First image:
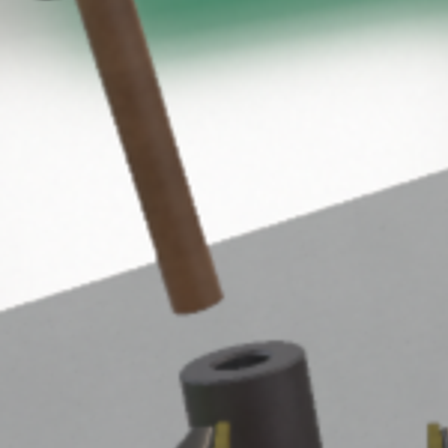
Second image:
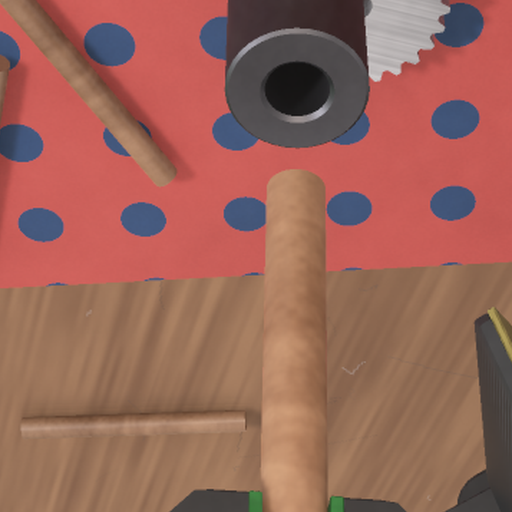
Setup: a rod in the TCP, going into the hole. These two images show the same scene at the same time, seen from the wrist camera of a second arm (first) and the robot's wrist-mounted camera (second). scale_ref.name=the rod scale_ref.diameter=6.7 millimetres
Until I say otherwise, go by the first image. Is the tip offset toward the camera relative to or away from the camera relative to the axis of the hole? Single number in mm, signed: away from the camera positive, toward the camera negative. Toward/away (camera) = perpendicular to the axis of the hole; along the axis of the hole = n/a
-4.6
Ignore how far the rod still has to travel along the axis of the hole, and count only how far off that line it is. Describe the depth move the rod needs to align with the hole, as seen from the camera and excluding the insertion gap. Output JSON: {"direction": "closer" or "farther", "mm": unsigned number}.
{"direction": "farther", "mm": 4.6}
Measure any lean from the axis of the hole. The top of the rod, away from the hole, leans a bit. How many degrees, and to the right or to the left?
6° to the left
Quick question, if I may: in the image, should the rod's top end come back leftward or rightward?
It should come back 6° rightward.
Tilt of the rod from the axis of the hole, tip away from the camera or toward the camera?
Away
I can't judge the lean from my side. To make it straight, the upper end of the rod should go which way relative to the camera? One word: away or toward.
away
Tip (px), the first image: (197,303)
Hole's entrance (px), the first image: (241,360)
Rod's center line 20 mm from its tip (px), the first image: (151,153)
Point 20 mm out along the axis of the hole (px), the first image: (213,209)
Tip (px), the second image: (296,189)
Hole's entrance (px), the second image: (297,92)
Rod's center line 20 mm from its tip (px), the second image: (295,333)
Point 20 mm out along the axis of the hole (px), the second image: (299,210)
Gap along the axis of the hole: 9.4 mm
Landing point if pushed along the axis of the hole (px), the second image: (295,136)
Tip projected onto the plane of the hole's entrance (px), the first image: (211,375)
